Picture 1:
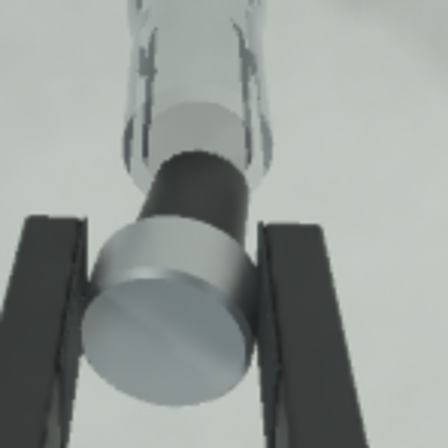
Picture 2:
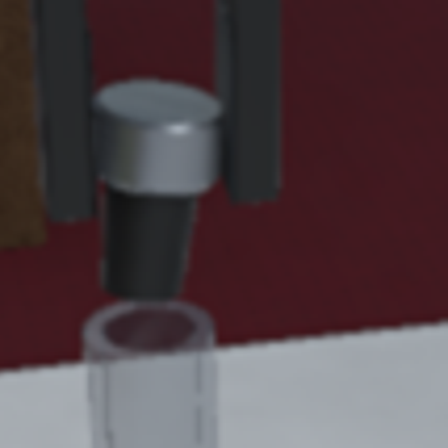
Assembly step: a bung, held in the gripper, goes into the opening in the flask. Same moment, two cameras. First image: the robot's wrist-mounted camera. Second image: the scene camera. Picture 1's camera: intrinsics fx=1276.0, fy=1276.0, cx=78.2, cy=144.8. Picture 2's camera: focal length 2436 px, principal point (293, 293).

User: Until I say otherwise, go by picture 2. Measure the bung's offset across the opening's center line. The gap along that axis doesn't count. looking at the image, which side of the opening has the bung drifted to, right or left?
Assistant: left
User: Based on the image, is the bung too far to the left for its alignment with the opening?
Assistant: Yes
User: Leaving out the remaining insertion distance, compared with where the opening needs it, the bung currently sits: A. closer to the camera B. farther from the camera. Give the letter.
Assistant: B
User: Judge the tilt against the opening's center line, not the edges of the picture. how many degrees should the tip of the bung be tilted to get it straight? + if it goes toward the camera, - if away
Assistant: -2.5°
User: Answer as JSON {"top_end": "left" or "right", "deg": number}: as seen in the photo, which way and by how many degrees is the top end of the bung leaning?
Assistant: {"top_end": "right", "deg": 8.1}
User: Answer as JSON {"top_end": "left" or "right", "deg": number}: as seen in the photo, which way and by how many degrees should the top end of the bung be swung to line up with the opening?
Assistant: {"top_end": "left", "deg": 8.1}
